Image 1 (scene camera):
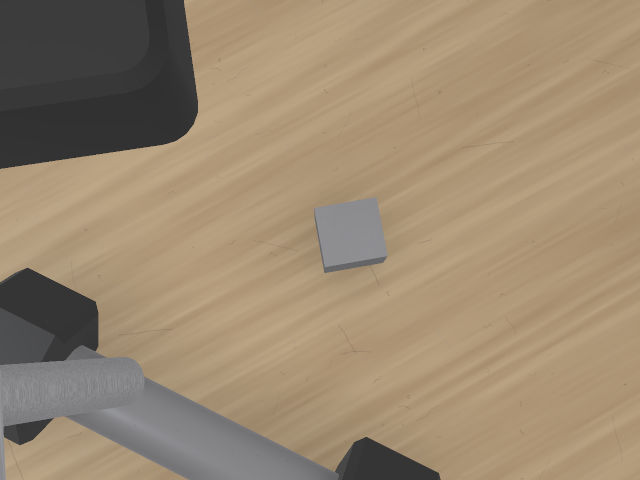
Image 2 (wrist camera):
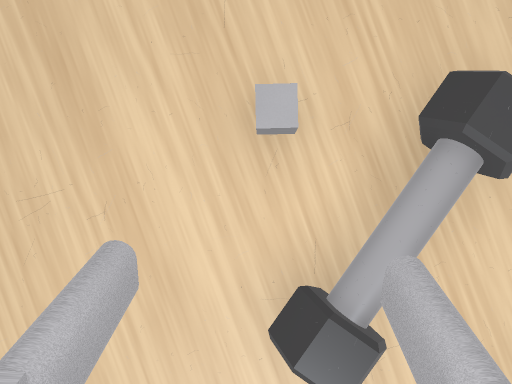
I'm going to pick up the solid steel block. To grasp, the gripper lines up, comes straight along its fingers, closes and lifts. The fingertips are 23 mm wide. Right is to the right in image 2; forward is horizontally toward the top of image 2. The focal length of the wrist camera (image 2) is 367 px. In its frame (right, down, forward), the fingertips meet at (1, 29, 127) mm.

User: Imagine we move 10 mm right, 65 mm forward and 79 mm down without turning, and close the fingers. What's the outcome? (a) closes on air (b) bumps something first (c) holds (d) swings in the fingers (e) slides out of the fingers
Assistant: c

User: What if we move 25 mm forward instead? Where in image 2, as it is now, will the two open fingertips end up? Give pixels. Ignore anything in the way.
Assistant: (138, 196) and (382, 208)

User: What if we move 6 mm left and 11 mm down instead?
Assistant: (132, 263) and (355, 275)
